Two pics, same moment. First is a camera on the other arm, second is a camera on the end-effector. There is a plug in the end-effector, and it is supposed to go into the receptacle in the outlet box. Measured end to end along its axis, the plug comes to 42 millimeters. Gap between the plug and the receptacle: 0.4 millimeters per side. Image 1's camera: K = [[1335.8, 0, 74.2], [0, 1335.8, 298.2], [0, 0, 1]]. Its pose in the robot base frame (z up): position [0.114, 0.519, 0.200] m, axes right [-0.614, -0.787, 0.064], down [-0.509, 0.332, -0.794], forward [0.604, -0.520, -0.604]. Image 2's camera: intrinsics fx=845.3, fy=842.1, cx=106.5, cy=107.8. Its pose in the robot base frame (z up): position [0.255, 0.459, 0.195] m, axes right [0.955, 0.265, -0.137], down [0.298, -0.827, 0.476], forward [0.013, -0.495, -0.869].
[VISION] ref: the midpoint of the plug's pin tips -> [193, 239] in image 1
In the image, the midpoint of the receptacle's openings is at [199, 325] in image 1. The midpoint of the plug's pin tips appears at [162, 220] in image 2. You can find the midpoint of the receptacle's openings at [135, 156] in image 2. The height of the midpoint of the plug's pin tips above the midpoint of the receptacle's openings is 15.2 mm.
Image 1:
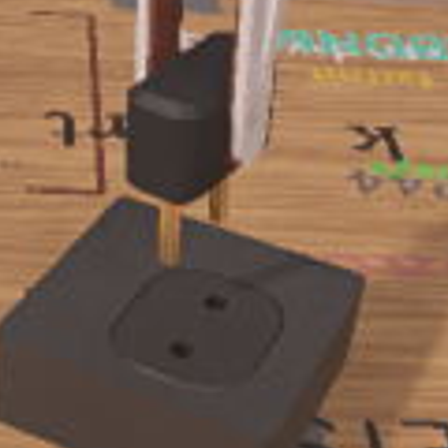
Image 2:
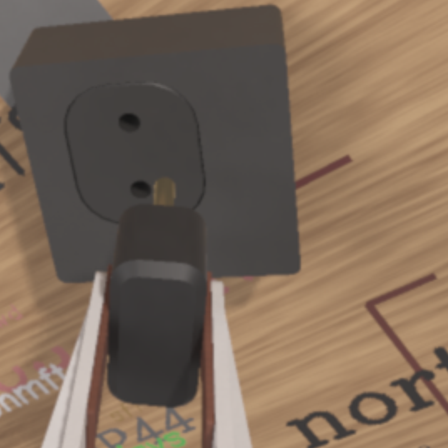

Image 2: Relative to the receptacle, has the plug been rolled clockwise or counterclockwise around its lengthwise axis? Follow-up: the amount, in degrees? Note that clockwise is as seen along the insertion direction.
Clockwise, 10 deg
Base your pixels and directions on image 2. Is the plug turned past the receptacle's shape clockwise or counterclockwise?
clockwise
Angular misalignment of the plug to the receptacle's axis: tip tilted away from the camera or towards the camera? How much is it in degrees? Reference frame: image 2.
Away, 3 deg
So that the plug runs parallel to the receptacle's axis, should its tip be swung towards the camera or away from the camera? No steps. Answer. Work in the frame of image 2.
Towards
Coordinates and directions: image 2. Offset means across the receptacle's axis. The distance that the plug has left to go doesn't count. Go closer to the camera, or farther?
Closer.
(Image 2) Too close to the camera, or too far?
Too far.
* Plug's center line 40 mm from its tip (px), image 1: [203, 73]
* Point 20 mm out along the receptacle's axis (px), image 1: [210, 249]
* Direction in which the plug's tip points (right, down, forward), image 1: [0.00, 0.79, 0.62]
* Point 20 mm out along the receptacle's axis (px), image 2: [125, 204]
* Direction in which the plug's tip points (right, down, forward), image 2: [0.09, -0.43, 0.90]
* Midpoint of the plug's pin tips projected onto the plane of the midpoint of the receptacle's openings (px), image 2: [167, 183]
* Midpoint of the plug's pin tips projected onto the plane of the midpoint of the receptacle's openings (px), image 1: [185, 296]
